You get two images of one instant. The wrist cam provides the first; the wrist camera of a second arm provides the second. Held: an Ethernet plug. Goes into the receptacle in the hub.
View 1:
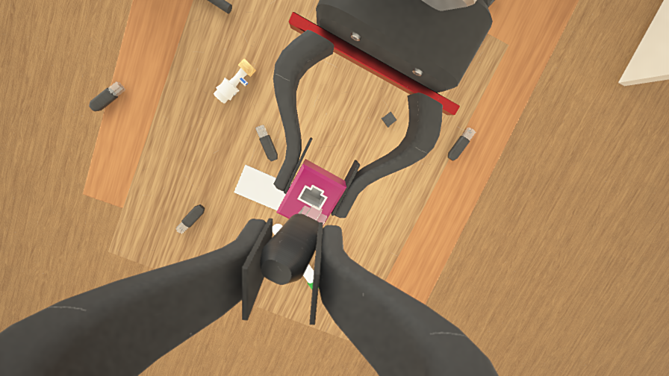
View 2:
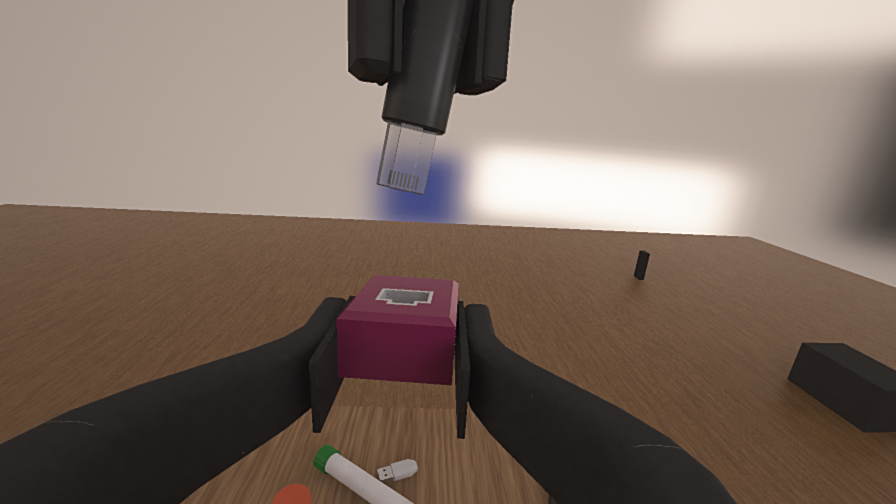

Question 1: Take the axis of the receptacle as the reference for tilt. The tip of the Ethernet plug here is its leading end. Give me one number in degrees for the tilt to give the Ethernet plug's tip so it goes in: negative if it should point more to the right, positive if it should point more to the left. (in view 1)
+10°

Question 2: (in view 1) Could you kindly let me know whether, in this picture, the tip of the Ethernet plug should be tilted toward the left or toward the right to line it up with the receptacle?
The tip should be tilted toward the left.

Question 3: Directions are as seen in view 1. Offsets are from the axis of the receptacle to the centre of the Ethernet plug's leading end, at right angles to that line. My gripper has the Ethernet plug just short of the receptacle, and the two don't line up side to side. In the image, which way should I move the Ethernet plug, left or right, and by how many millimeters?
Left, 2.1 mm

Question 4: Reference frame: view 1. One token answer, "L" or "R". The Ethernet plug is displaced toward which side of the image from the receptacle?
R

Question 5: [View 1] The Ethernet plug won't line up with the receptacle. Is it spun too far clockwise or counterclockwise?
It's spun 6° too far counterclockwise.

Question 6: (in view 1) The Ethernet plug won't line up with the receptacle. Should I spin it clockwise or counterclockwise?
Spin it 6° clockwise.

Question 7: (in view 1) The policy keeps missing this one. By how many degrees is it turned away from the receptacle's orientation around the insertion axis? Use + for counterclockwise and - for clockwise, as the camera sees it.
6°
